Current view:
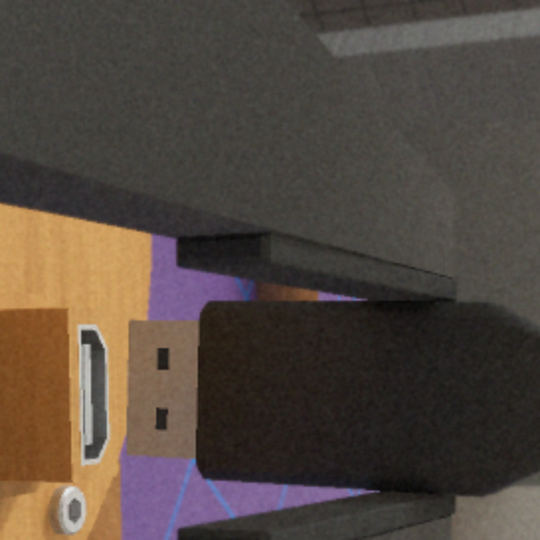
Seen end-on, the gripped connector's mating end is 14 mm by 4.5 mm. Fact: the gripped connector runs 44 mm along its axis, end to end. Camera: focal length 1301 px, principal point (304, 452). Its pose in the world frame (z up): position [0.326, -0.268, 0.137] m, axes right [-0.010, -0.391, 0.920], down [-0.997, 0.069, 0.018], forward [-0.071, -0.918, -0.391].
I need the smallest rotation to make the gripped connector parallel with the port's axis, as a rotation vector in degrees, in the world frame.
[0, 2, 0]
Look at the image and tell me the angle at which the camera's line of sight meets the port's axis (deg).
58
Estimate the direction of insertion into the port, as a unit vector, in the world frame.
[0.00, 0.00, -1.00]
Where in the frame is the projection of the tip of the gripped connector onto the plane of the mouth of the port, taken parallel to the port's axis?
(69, 387)
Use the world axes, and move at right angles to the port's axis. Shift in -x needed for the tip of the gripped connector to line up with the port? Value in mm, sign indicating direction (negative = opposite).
0.8
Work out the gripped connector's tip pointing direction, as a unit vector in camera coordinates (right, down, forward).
[-0.92, -0.05, 0.39]
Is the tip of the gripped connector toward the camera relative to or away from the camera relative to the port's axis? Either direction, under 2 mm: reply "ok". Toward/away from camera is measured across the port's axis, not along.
toward
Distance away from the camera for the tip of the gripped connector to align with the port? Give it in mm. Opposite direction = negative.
4.9
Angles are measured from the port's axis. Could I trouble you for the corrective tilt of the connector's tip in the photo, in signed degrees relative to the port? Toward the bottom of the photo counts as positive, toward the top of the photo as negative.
+2°
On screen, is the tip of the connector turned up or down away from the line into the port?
up
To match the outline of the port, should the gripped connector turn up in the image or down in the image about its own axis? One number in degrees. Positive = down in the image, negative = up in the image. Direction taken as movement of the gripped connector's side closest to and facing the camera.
2
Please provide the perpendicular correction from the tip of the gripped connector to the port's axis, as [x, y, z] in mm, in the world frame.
[-0.8, -4.9, 0.0]
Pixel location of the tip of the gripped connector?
(137, 387)
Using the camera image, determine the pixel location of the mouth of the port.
(94, 394)
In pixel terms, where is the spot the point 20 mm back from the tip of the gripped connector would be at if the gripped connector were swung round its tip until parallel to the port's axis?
(312, 387)
